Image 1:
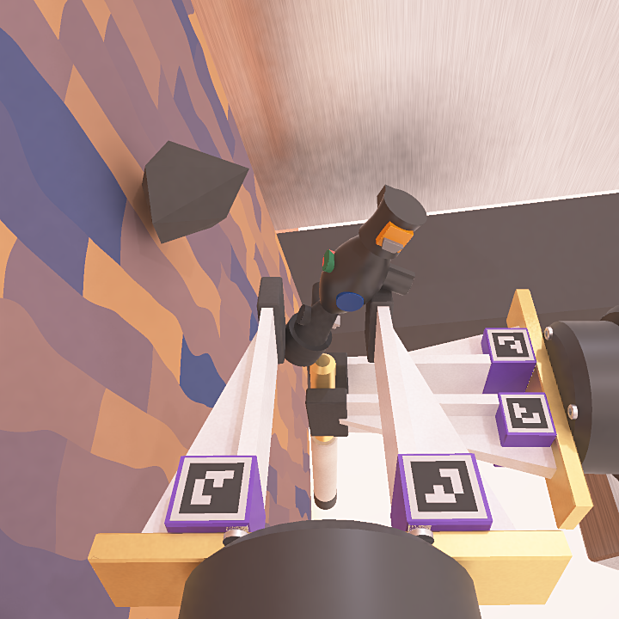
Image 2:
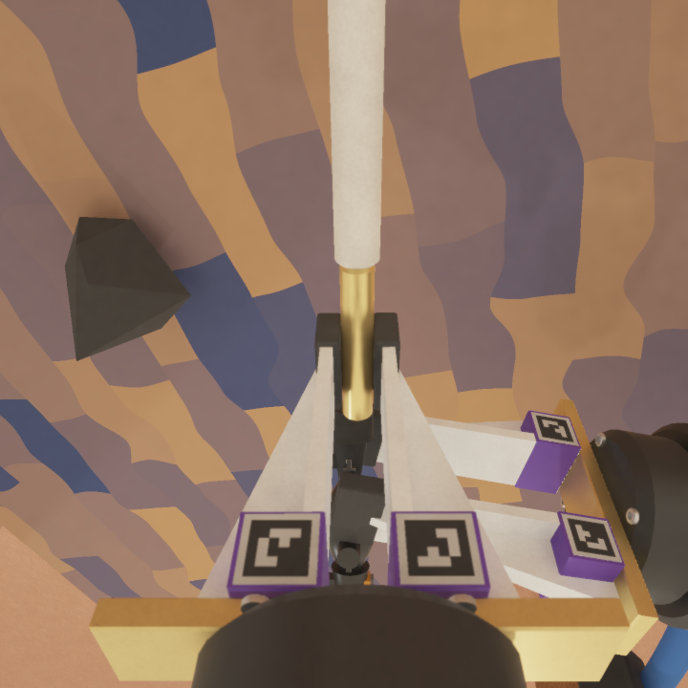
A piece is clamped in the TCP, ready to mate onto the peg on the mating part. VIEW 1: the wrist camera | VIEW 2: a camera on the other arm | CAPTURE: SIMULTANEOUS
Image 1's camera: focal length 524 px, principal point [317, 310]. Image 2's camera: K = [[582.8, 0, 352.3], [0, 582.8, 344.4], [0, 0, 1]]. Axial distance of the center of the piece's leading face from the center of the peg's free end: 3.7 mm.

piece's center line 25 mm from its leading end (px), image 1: [328, 307]
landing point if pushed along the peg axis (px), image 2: [348, 397]
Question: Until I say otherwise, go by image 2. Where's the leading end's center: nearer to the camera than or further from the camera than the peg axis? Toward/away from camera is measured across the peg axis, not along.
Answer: further
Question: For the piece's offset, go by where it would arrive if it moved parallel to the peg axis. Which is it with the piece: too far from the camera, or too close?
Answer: Too far from the camera, 9.1 mm.
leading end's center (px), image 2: [348, 405]
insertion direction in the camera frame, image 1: [0.02, 0.66, 0.75]
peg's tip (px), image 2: [357, 415]
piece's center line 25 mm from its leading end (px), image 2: [349, 476]
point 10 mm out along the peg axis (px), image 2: [357, 437]
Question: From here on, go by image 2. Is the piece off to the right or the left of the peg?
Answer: It's off to the left.
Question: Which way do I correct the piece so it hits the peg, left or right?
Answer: right
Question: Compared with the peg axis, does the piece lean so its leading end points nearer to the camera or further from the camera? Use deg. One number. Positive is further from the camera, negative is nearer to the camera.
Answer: 26.6
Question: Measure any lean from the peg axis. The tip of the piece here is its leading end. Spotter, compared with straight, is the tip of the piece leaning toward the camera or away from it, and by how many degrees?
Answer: Away from the camera, 26.6°
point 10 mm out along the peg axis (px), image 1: [322, 343]
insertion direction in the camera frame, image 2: [-0.01, -0.82, -0.57]
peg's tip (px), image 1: [322, 360]
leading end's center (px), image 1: [298, 347]
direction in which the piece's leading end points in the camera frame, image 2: [-0.01, -0.99, -0.14]
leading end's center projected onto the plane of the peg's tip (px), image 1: [298, 353]
